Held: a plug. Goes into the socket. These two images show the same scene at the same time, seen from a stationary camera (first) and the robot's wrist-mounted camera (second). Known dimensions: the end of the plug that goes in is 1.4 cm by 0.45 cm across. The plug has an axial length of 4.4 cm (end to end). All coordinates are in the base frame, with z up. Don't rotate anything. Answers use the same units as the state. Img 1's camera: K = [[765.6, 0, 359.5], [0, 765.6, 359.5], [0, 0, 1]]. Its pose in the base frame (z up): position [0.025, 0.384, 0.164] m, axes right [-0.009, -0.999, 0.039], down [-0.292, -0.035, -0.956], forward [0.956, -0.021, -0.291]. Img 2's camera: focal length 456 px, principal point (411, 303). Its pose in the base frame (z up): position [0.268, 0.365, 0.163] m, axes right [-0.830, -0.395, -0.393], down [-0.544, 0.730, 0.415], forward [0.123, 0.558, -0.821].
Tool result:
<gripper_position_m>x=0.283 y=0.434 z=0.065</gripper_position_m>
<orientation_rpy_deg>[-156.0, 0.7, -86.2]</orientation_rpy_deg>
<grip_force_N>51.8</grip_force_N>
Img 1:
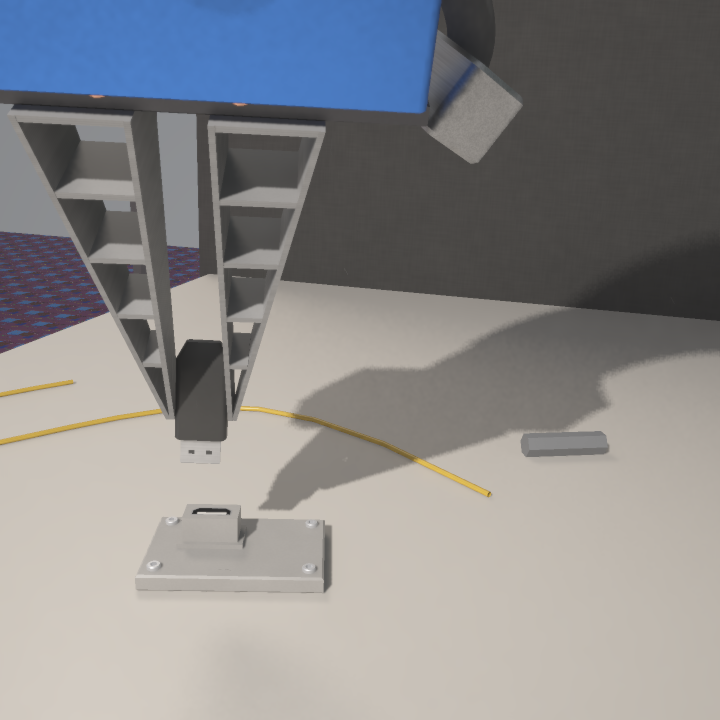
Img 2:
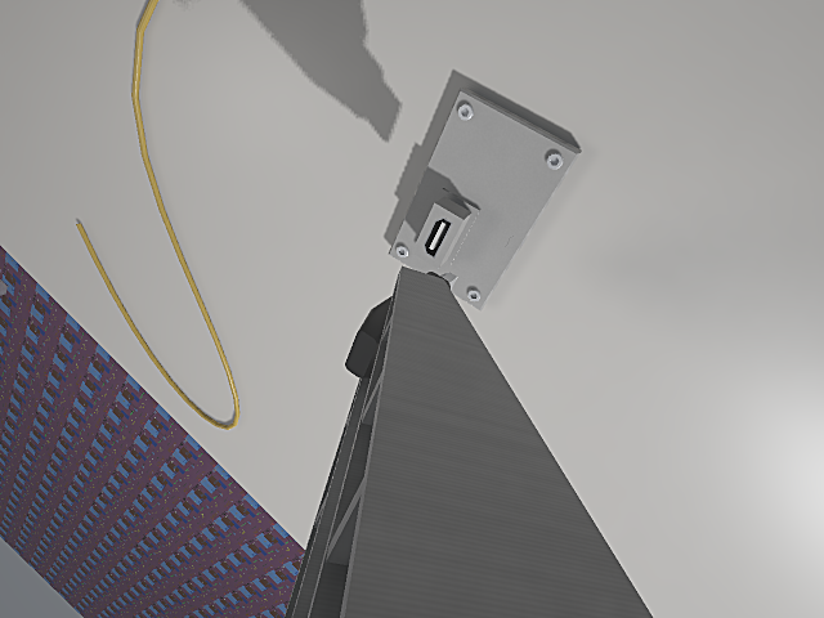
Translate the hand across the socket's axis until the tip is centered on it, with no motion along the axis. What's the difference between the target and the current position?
x=0.014 y=-0.001 z=0.000

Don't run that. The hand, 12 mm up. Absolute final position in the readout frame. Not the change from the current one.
x=0.283 y=0.434 z=0.077

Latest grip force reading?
51.8 N
